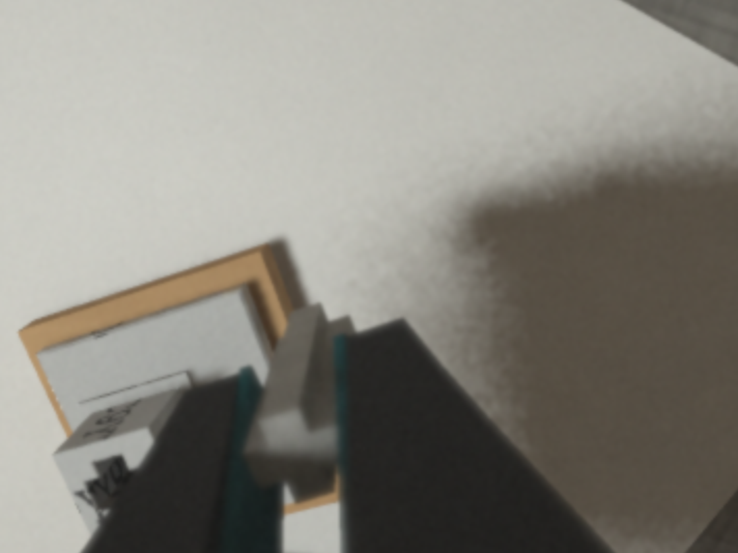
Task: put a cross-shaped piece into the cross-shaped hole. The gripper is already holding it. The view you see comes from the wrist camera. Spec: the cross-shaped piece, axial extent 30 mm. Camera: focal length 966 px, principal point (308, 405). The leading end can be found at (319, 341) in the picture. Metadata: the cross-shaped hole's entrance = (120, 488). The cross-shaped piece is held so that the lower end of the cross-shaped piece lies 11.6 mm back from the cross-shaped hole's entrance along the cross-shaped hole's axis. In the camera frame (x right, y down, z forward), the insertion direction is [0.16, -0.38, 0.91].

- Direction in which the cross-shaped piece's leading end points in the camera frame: [0.08, -0.42, 0.91]
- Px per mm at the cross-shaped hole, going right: 6.5
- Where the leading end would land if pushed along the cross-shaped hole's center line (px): (332, 312)
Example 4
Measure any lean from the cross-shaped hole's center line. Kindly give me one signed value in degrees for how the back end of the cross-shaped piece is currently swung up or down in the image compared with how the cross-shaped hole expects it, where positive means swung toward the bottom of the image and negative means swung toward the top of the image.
+2°
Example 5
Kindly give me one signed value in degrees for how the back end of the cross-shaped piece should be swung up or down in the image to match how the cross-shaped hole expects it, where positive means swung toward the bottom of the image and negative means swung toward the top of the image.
-2°
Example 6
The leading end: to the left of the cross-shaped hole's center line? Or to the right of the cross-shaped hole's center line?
Right
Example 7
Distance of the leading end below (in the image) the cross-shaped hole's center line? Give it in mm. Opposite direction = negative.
-28.6
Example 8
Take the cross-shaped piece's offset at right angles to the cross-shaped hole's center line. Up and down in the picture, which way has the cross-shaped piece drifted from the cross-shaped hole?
Up
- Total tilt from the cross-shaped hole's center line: 5°
